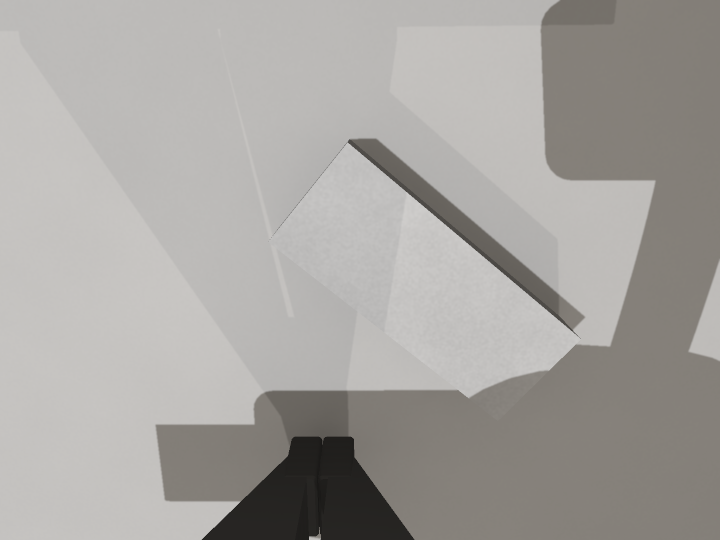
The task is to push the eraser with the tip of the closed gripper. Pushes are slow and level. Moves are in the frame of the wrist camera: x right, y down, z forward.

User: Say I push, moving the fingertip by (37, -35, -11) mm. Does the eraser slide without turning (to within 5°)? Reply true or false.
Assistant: false
